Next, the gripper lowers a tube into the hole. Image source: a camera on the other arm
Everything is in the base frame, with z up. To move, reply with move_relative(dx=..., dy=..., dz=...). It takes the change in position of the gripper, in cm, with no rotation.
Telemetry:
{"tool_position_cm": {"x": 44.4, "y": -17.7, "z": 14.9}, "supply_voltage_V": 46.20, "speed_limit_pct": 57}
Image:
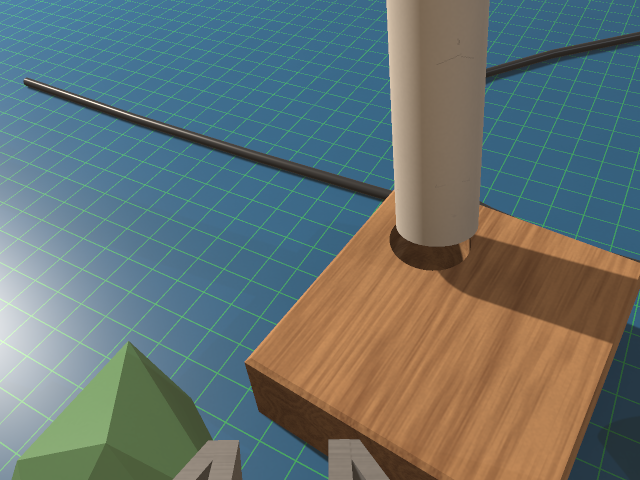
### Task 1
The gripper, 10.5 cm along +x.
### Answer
move_relative(dx=10.5, dy=0.0, dz=0.0)
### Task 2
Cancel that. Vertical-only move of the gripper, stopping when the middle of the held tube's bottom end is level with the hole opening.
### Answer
move_relative(dx=0.0, dy=0.0, dz=-0.9)
